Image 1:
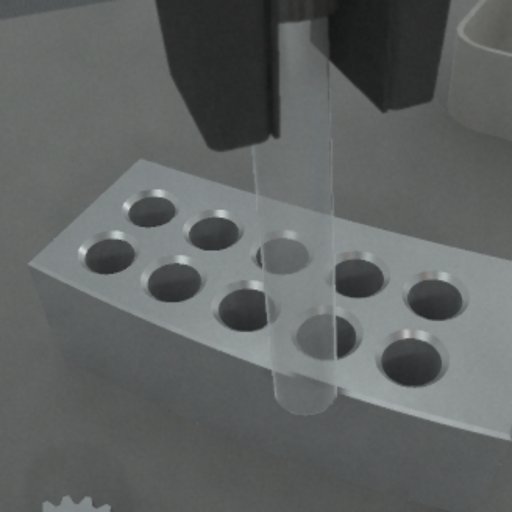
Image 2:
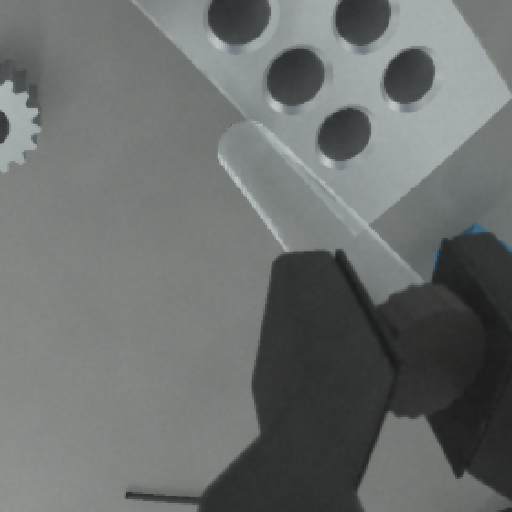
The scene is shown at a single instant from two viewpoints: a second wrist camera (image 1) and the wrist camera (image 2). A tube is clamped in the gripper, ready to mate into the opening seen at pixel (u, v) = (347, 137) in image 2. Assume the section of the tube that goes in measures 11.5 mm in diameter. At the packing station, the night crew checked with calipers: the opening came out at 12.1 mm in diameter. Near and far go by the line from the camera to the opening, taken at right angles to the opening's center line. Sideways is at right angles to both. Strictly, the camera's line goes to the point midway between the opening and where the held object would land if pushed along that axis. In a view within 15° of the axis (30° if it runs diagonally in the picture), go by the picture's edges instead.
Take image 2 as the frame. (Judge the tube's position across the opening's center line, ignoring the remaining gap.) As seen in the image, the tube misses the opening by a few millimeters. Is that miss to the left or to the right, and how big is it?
To the left, 18 mm
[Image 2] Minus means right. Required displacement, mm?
-18 mm
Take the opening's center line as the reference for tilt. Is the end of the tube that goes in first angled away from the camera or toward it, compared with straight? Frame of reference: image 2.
away
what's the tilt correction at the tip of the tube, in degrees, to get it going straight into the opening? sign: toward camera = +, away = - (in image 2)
+7°
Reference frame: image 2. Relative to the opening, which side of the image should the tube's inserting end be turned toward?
Right
